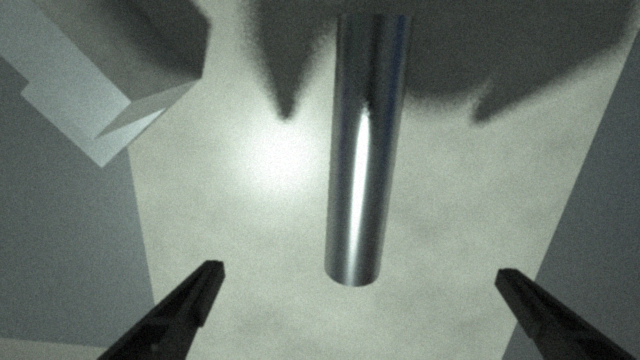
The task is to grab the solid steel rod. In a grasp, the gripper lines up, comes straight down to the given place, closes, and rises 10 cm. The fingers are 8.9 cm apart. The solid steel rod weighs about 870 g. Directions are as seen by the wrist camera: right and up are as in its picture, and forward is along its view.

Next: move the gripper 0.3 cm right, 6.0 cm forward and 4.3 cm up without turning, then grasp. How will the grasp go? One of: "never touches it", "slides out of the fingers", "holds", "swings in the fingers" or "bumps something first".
holds

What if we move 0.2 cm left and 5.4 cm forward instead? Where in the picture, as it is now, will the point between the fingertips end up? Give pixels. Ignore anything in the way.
(342, 241)

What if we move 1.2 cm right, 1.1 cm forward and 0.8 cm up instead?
(387, 243)

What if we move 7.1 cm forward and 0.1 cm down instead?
(343, 238)

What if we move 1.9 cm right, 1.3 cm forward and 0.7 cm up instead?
(406, 244)

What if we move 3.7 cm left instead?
(246, 272)

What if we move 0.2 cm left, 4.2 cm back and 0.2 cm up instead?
(371, 319)

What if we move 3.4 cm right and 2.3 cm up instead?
(460, 201)
